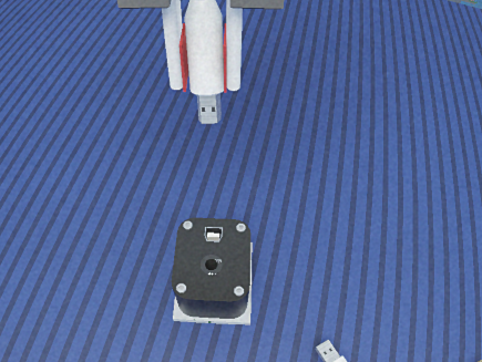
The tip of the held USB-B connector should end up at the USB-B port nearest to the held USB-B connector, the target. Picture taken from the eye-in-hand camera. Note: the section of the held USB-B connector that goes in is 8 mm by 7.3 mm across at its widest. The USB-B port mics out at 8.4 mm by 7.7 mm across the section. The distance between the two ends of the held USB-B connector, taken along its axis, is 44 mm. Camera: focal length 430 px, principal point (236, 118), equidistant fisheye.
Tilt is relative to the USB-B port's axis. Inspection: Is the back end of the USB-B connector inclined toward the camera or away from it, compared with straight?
The back end is inclined 20.2° away from the camera.

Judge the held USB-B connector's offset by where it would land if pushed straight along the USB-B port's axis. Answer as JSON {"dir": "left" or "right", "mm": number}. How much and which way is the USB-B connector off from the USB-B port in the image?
{"dir": "right", "mm": 1.1}

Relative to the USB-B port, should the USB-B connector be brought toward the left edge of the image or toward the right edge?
It should be brought toward the left edge.
